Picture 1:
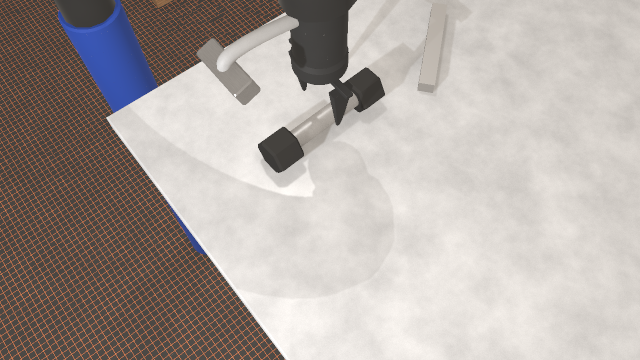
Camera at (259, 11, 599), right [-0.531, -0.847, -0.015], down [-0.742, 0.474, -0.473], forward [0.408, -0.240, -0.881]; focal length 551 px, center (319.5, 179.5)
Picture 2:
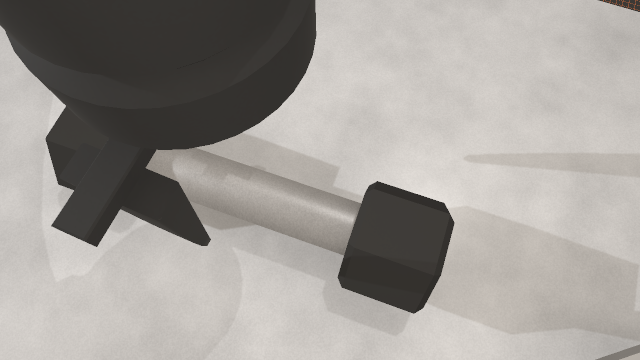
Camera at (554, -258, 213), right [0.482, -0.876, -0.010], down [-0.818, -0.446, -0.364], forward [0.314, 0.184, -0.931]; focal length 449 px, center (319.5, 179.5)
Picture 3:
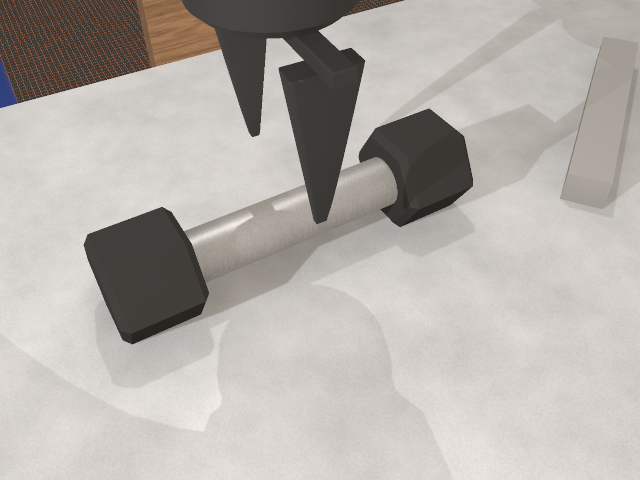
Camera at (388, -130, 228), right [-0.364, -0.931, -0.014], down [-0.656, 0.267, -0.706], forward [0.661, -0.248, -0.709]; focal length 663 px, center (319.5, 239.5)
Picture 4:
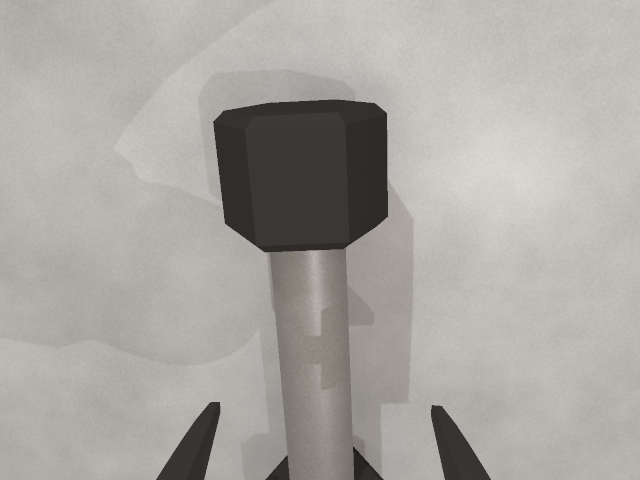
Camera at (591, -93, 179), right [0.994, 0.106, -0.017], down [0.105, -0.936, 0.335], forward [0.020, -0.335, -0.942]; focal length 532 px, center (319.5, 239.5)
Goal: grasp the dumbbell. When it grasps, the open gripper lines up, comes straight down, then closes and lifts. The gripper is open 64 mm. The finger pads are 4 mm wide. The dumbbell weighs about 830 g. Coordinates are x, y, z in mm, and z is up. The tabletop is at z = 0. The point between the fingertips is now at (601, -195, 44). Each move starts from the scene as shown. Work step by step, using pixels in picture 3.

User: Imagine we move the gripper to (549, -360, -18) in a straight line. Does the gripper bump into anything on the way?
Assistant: Path of the gripper's tip: (284, 175) to (631, 252)
Height above the table: 44 mm to -18 mm
After 54 mm, a finger hits the dumbbell at (369, 141).
Answer: Yes

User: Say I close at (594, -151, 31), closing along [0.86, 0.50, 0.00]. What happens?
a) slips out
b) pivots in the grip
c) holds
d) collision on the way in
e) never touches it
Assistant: Open fingertips: (143, 204) and (249, 269)
Their height above the table: 31 mm
Way in: clear.
The fingers overlap it by 8 mm from their tips.
They meet a corner or a slope.
That's too steep for friction to hold.
Answer: a

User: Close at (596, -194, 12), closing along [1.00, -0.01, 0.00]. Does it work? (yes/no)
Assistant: Open fingertips: (269, 194) and (315, 285)
Their height above the table: 12 mm
Way in: clear.
The fingers overlap it by 22 mm from their tips.
Width at the pads: 24 mm
Once gripped, the pads press on it about 10° from head-on.
Weight: about 830 g
Center of mass: (291, 217), 1 mm horizontally from the middle of where it's gripped
The pads can hold that.
Answer: yes
